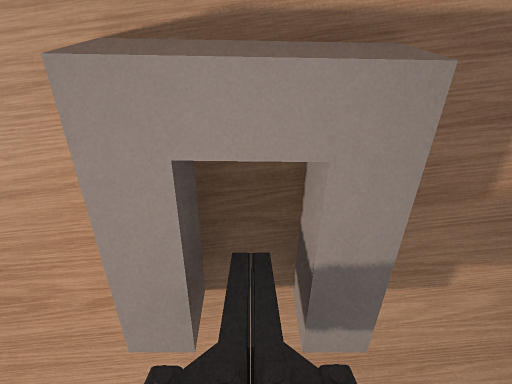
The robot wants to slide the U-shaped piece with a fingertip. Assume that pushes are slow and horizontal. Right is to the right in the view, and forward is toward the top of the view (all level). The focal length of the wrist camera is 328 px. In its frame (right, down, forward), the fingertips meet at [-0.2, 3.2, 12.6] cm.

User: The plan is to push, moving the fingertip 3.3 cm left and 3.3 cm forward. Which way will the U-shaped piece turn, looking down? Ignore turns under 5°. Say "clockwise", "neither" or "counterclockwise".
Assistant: clockwise

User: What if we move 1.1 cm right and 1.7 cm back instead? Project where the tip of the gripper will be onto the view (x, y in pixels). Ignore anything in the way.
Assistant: [277, 305]
